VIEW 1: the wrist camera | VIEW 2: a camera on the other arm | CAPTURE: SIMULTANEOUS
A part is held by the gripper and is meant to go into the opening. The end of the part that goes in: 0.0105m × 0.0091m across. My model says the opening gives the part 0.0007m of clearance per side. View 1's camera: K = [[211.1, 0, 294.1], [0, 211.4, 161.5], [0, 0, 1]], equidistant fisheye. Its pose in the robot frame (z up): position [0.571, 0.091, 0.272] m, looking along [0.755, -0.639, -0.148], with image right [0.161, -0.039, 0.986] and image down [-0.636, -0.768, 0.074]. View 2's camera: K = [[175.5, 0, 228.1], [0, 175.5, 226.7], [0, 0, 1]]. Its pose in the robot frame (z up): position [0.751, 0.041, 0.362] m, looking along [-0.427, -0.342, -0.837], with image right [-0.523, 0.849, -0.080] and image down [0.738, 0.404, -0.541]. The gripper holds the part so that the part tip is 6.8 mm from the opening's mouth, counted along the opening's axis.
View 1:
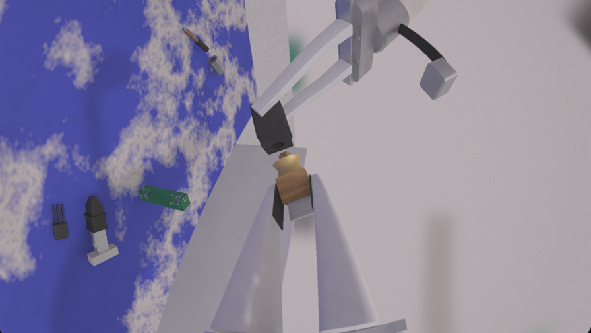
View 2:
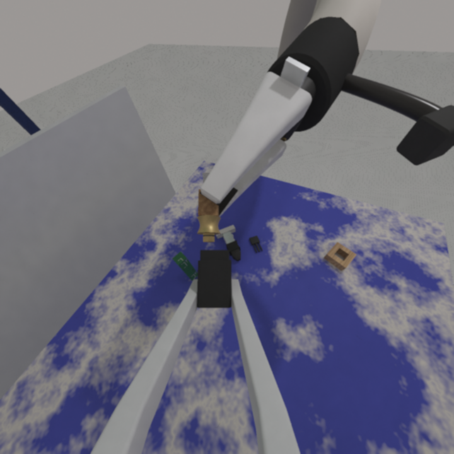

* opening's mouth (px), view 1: (277, 145)
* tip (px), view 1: (284, 154)
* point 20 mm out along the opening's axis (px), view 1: (284, 167)
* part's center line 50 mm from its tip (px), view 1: (303, 210)
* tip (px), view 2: (208, 242)
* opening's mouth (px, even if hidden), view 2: (215, 250)
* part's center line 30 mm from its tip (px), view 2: (209, 206)
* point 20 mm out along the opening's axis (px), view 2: (216, 226)
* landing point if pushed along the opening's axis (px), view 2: (208, 250)
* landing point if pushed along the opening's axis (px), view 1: (282, 147)
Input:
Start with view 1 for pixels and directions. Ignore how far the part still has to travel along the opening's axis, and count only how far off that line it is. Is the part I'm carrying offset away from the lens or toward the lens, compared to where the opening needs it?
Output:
It's offset away from the lens.
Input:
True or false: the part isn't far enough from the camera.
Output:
False
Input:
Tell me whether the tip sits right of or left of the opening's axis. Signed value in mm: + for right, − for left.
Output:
3.1
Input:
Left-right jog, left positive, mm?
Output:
3.1 mm
